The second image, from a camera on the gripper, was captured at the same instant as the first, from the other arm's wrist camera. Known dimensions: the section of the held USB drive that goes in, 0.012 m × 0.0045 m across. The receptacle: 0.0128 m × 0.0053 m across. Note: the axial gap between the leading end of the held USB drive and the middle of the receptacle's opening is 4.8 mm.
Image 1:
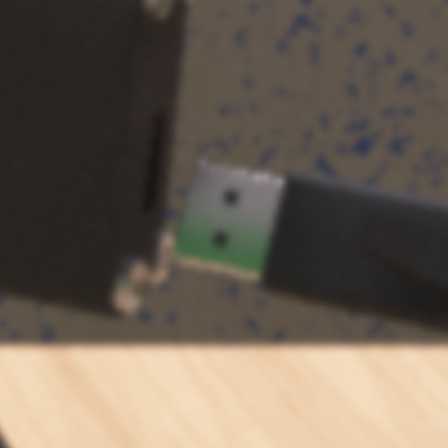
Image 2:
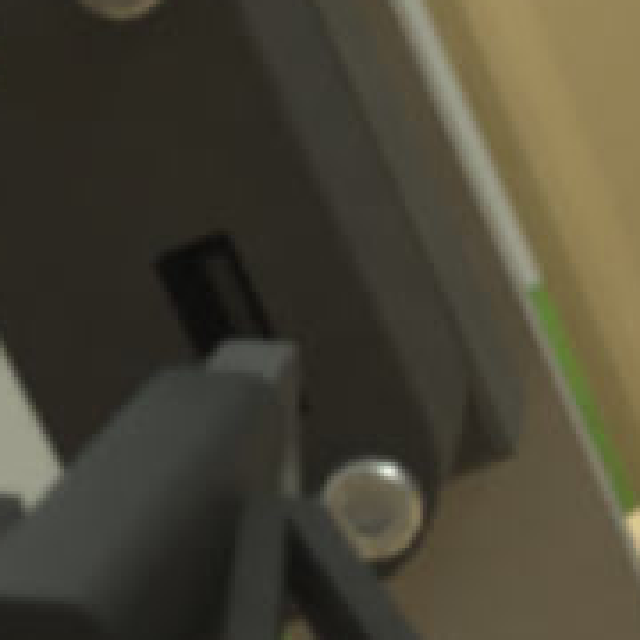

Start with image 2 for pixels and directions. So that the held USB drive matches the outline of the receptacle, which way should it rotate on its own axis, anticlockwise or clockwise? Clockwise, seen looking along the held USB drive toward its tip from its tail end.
Anticlockwise
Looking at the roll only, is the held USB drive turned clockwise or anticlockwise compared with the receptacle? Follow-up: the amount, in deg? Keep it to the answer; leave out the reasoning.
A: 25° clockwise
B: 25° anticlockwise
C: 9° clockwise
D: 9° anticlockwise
A
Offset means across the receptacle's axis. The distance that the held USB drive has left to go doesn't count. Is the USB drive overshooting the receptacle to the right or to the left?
right
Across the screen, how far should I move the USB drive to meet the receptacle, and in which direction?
2.6 mm to the left
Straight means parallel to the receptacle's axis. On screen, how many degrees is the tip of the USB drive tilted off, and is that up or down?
2°, up
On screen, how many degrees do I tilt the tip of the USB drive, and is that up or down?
2°, down
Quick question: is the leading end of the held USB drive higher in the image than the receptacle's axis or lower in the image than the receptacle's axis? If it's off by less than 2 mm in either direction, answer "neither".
Lower
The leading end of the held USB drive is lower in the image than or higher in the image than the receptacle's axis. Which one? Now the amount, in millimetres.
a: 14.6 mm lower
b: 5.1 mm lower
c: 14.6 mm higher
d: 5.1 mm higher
b
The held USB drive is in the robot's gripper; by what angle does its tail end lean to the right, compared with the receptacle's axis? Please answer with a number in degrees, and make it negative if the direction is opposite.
-4
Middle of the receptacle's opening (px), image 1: [154, 162]
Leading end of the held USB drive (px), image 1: [187, 212]
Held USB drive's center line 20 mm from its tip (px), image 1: [341, 245]
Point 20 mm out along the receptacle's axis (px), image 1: [311, 190]
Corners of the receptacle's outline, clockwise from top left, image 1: [153, 116], [165, 107], [154, 205], [142, 216]
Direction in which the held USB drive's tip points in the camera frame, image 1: [-0.89, -0.21, 0.40]
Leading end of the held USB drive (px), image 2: [262, 436]
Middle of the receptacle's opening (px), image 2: [231, 336]
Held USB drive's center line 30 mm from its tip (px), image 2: [135, 608]
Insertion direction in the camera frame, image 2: [0.09, -0.35, 0.93]
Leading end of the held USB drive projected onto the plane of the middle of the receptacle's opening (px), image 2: [274, 416]
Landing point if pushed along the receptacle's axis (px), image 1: [150, 205]
